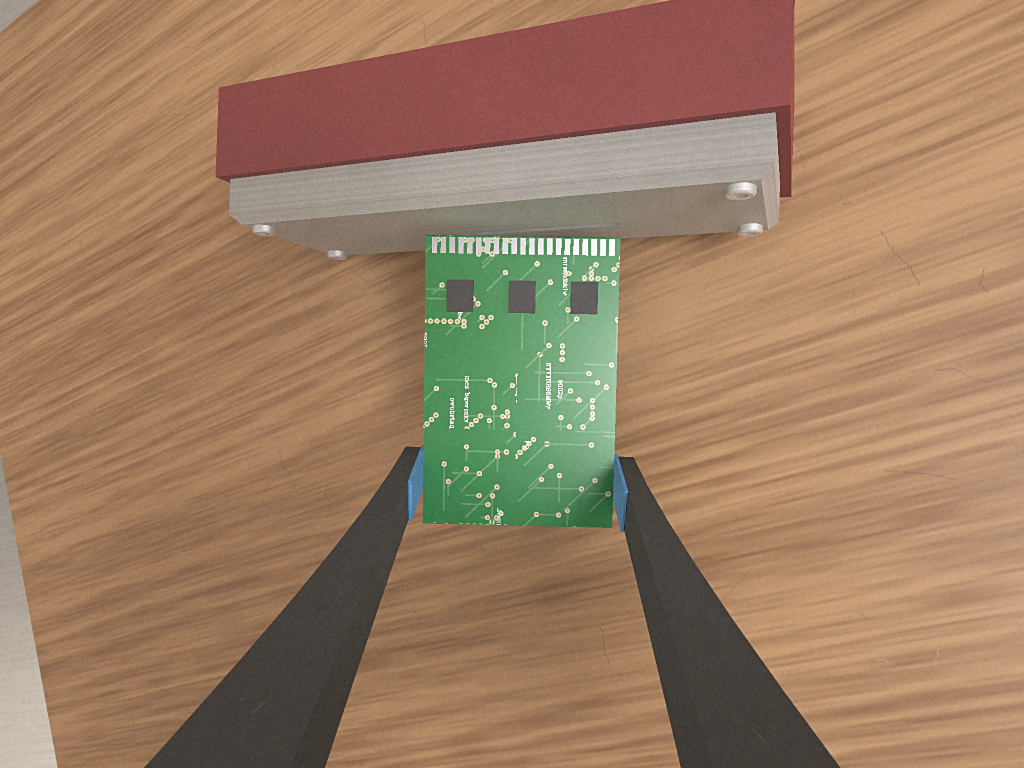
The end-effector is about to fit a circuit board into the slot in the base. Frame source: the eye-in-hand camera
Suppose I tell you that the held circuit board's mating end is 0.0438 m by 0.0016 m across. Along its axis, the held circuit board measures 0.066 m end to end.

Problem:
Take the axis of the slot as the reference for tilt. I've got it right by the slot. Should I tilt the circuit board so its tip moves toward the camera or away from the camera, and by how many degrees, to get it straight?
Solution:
Tip away from the camera, 3.4°
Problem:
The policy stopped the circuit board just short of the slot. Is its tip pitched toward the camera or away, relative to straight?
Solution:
Its tip is pitched toward the camera.
